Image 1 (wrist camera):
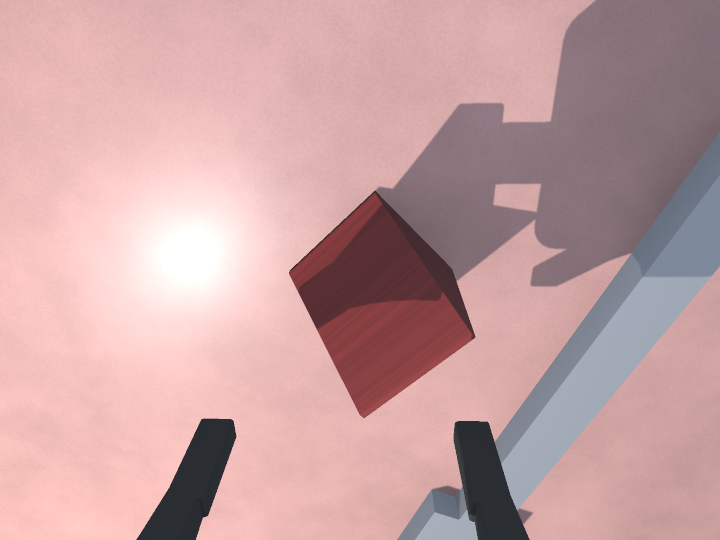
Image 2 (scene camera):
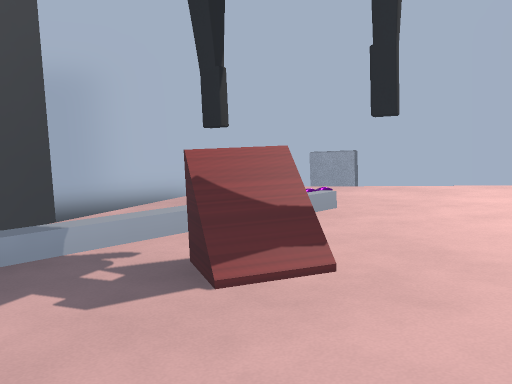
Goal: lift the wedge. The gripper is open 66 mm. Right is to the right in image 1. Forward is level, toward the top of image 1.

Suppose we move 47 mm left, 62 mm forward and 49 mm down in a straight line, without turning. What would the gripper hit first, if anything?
The wedge
